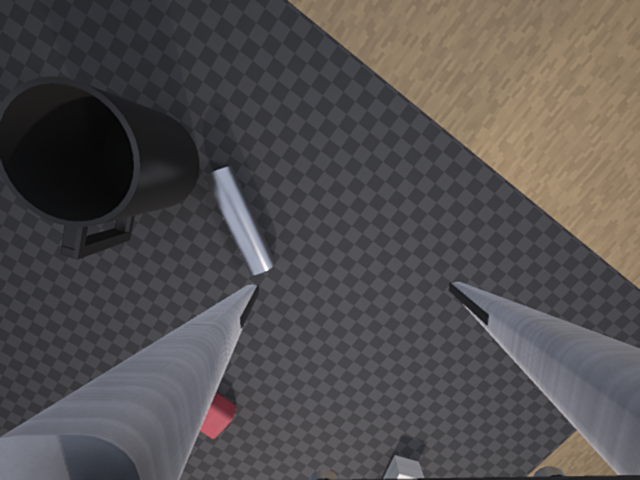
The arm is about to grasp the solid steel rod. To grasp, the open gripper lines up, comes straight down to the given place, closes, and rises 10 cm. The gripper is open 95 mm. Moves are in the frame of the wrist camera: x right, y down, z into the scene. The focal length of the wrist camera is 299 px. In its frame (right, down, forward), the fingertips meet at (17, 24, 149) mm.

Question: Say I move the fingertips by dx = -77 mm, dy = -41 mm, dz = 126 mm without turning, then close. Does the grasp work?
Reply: Yes.

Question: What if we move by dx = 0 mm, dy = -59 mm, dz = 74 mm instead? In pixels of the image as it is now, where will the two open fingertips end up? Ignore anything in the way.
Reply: (279, 194) and (406, 192)

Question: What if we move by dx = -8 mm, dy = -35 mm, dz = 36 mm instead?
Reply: (257, 222) and (411, 221)

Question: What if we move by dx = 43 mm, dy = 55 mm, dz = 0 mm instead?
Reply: (345, 398) and (535, 395)

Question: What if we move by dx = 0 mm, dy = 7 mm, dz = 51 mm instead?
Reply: (274, 287) and (416, 285)

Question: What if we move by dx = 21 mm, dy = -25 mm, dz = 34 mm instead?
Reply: (303, 239) and (458, 237)

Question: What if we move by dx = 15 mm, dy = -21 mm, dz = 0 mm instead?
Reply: (289, 247) and (479, 244)

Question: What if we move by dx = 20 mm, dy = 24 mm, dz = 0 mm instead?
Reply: (299, 337) and (488, 335)

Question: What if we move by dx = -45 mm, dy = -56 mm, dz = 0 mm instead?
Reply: (169, 176) and (359, 174)
